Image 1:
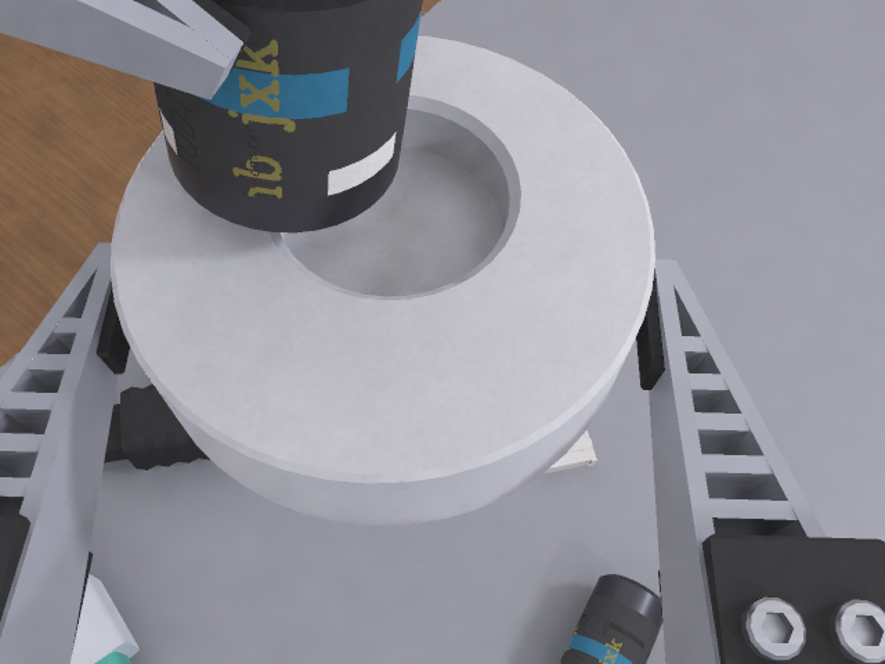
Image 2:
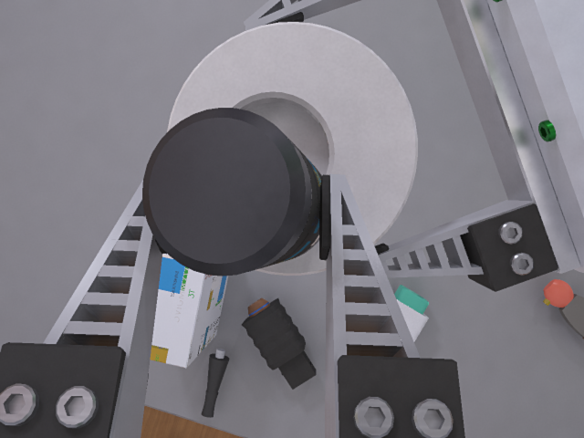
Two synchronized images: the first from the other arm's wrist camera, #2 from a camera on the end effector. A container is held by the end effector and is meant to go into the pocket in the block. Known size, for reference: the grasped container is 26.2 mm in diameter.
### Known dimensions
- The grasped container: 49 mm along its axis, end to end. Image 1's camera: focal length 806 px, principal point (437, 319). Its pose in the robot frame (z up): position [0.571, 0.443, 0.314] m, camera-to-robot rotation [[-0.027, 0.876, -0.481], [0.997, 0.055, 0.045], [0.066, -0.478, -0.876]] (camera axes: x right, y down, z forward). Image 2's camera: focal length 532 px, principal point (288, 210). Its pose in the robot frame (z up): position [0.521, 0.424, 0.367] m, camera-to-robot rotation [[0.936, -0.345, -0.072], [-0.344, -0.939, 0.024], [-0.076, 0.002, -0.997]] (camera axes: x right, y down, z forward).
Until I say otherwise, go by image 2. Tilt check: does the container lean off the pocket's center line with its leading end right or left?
right
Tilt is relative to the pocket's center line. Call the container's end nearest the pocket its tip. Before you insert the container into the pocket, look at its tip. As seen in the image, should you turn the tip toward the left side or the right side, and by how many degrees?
The left side, 6 degrees
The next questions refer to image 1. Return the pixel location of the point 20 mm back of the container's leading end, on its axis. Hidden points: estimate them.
(283, 8)
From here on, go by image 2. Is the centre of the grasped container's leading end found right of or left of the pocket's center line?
right
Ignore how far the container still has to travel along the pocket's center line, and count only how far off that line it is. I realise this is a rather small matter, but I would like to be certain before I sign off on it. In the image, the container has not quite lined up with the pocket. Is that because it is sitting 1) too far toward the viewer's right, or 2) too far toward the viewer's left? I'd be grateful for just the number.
1
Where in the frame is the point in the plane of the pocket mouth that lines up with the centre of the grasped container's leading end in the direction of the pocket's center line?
(278, 206)
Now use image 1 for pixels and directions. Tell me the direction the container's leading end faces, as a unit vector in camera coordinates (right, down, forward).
[-0.14, 0.53, 0.84]
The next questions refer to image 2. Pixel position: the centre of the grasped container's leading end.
(277, 206)
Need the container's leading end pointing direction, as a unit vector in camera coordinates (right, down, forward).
[0.16, 0.04, 0.99]
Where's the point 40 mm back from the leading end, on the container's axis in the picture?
(233, 194)
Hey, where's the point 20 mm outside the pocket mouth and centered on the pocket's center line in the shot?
(263, 149)
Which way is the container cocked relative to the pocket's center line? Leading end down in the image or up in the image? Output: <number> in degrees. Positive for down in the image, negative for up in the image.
6
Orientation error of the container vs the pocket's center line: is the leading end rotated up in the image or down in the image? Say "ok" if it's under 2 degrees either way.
down
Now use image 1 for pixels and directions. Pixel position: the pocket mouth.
(392, 189)
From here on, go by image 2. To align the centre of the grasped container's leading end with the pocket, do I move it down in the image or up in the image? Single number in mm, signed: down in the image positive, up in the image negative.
-13
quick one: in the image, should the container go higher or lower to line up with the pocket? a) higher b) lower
a
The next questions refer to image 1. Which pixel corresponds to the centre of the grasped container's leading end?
(286, 155)
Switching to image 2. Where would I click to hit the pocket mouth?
(272, 154)
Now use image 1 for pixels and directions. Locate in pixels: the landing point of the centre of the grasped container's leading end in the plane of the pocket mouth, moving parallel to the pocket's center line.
(289, 165)
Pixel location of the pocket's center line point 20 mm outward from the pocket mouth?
(385, 56)
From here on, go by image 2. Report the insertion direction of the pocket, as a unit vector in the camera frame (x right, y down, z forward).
[0.07, -0.05, 1.00]
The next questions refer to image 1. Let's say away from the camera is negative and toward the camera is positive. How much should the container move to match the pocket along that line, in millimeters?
+5 mm
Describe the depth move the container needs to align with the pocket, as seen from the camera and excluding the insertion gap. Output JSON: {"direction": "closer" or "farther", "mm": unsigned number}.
{"direction": "closer", "mm": 5}
